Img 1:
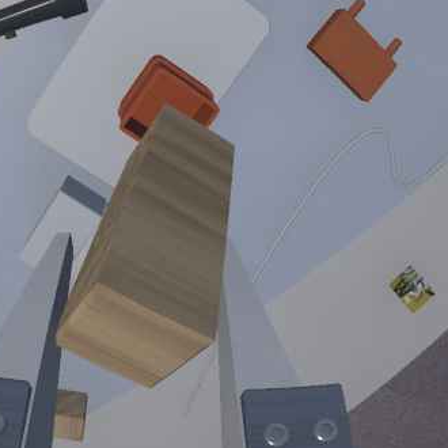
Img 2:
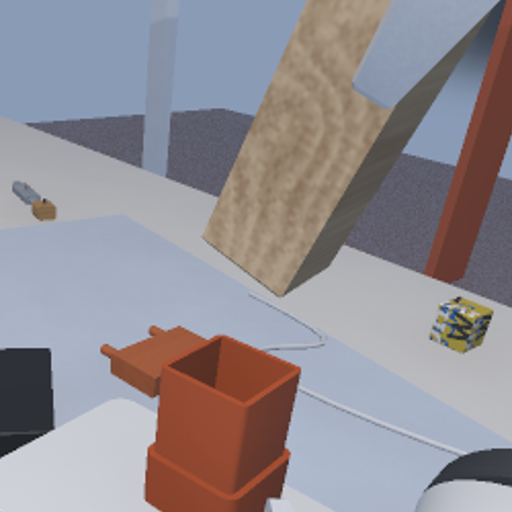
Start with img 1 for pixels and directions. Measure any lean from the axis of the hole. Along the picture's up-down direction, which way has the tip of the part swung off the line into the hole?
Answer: Upward
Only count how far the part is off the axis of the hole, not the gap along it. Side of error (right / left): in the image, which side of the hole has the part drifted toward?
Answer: Right
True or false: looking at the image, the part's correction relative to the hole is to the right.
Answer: False
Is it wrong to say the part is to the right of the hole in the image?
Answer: No
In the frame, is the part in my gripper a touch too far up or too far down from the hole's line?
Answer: down
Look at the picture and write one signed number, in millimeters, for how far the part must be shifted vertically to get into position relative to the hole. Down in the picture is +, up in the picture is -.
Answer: -4 mm
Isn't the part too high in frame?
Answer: No
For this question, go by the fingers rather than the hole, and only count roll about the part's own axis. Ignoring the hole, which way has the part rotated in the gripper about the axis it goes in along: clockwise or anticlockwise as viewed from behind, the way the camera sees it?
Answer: clockwise
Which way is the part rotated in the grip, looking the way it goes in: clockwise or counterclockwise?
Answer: clockwise
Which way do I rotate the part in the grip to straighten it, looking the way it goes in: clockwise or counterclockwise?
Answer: counterclockwise
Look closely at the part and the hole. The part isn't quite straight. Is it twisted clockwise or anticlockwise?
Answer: anticlockwise
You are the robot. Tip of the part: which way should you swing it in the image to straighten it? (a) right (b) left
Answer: b
